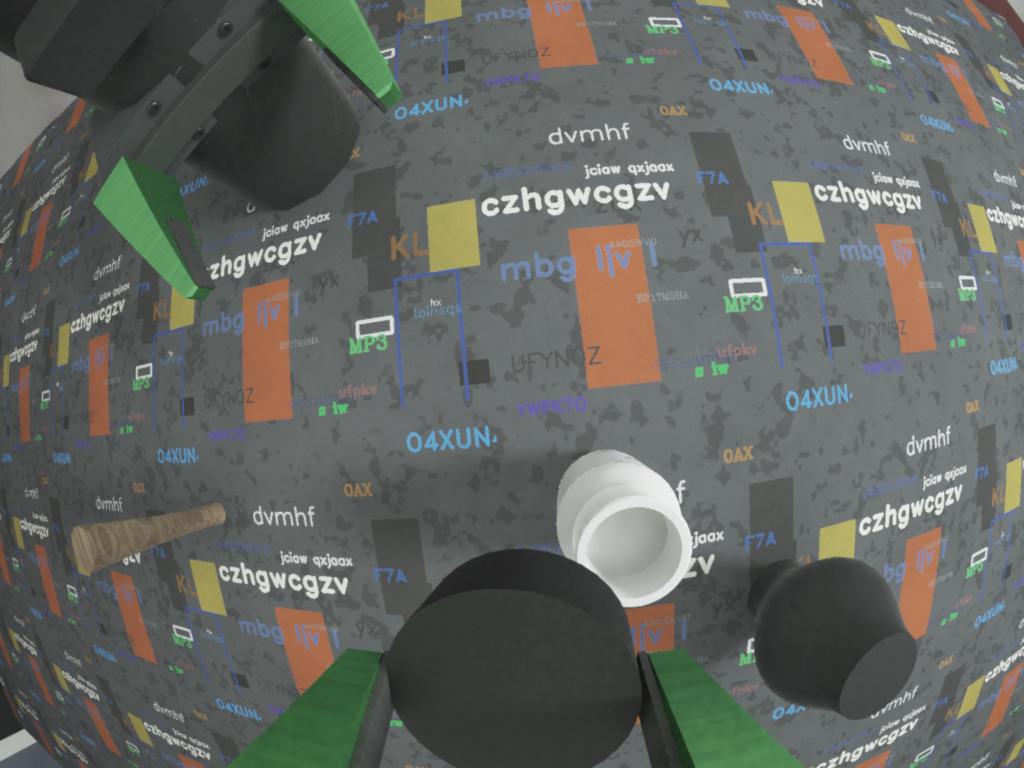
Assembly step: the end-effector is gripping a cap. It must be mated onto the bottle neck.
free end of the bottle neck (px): (634, 554)
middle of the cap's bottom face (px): (524, 643)
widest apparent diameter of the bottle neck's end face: 115 px
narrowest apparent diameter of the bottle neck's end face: 103 px
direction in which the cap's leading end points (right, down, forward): [0.15, 0.05, 0.99]
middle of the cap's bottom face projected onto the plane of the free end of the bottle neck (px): (537, 565)
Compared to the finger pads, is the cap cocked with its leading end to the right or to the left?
right
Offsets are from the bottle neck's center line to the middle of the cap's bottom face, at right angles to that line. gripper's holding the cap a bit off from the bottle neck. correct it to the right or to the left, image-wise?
to the right
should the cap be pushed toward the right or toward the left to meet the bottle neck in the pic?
toward the right
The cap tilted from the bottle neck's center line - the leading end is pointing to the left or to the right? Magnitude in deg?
right, 3°
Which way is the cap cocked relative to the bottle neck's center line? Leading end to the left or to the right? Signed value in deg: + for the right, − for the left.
3
